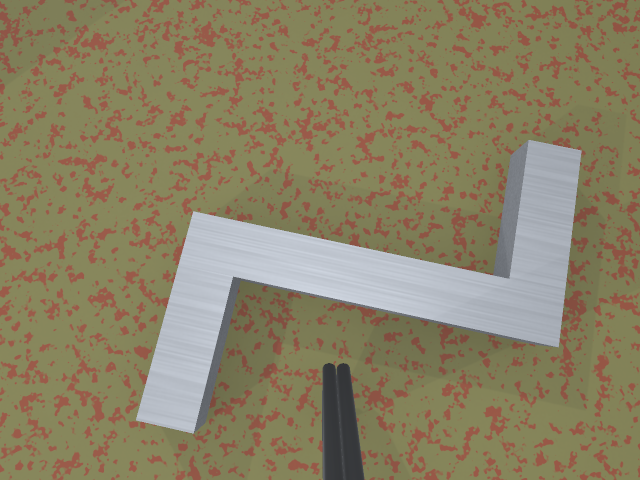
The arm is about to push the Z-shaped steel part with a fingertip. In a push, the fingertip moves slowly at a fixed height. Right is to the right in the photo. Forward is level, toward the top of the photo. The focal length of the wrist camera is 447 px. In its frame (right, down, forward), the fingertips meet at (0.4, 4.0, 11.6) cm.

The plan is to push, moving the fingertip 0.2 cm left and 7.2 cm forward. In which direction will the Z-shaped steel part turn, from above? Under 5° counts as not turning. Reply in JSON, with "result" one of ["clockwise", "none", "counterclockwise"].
{"result": "clockwise"}

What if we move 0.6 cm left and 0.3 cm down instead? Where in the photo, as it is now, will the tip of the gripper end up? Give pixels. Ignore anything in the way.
(314, 391)
